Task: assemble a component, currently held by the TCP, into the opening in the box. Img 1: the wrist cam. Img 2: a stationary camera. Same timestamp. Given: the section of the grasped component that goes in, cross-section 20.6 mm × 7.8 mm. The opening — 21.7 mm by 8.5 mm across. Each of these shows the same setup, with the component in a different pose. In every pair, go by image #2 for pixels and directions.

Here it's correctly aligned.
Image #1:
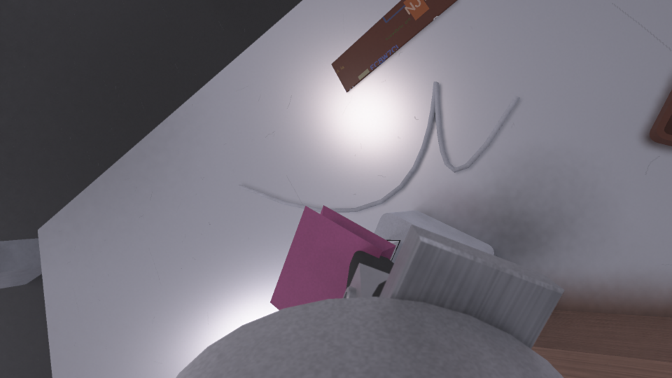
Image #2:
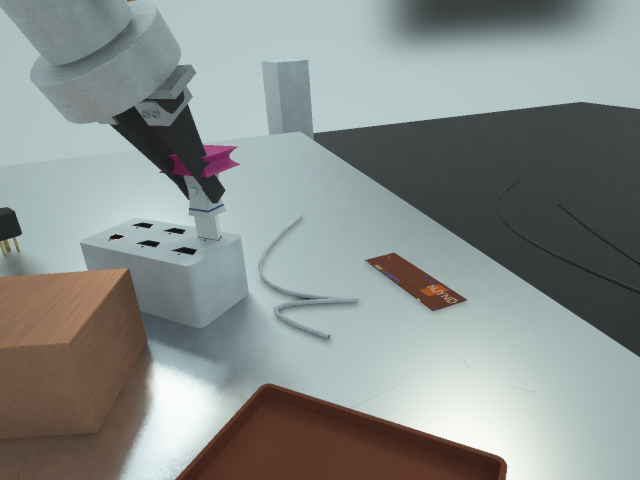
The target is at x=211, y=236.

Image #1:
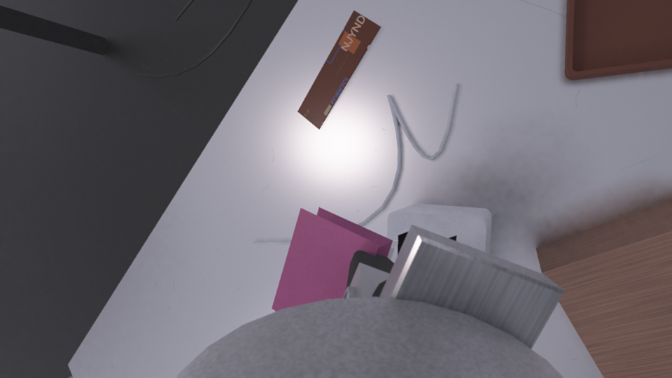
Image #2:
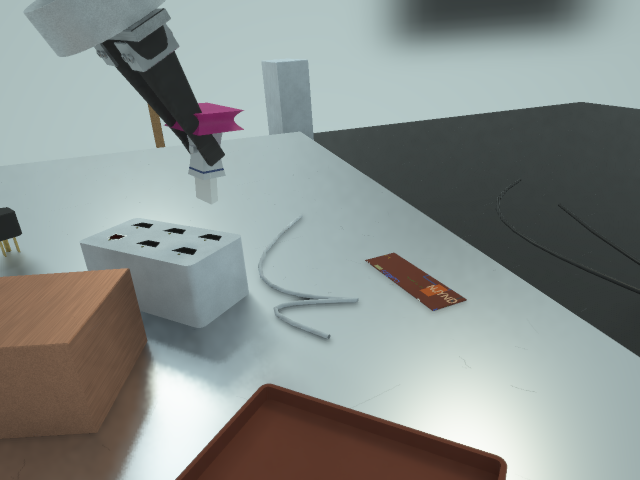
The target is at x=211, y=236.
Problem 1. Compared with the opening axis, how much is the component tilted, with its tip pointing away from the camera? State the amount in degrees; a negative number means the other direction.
2

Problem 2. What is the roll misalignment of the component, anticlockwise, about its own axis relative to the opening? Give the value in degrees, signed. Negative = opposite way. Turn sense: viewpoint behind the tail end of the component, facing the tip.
-16

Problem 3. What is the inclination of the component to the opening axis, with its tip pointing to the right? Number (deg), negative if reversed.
-5

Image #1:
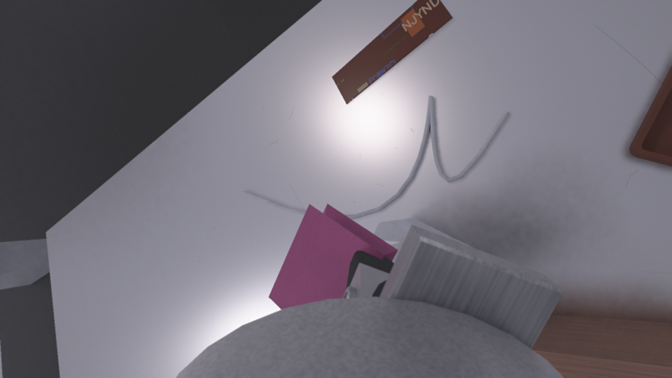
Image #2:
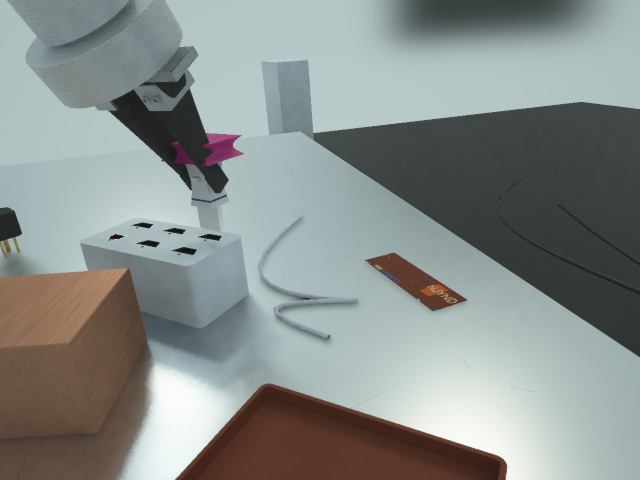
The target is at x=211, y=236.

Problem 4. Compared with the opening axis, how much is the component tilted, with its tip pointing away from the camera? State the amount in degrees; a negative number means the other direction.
0

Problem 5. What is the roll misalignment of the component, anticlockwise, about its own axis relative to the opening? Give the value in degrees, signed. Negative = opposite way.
-4

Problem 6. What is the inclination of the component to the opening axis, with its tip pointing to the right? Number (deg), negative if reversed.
0

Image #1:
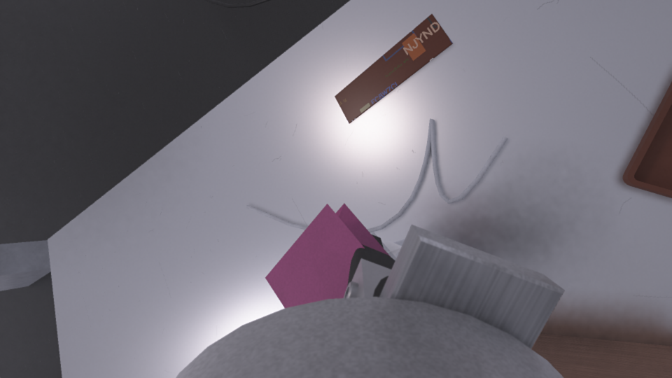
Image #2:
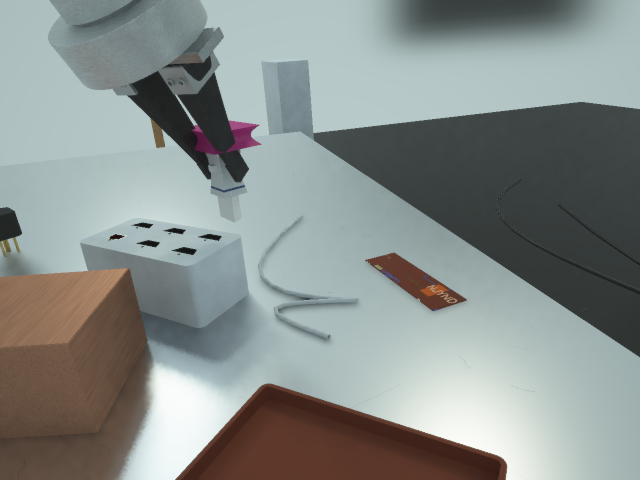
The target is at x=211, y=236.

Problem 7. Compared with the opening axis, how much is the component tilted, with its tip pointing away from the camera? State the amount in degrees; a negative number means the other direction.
0

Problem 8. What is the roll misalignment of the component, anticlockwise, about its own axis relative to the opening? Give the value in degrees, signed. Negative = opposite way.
-20

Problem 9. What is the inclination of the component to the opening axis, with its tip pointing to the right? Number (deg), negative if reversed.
0

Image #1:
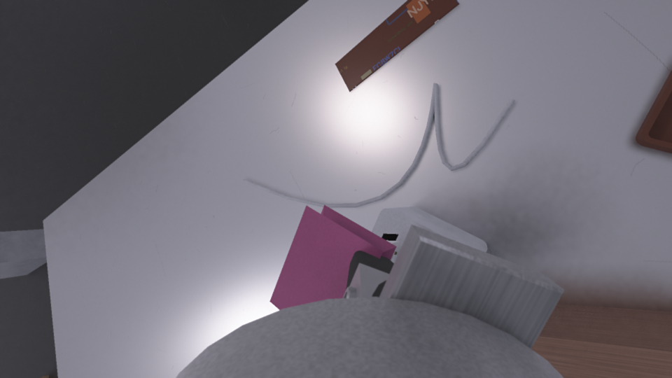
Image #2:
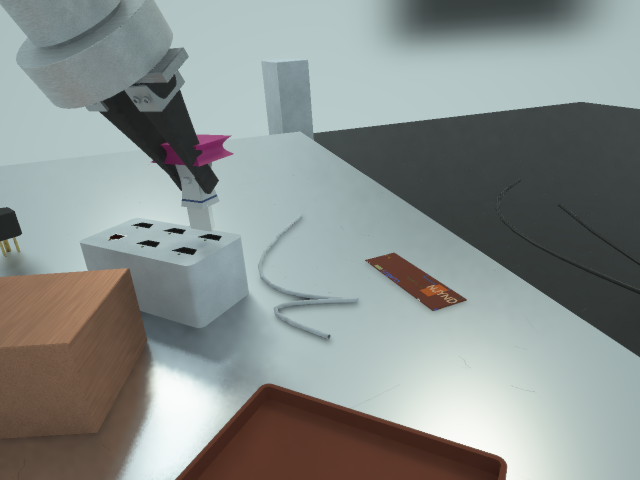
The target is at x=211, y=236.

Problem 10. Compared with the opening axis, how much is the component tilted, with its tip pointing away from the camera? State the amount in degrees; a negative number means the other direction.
0

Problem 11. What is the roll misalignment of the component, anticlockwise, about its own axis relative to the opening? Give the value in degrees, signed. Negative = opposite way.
0

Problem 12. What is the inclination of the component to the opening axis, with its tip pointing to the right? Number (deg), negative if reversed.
0
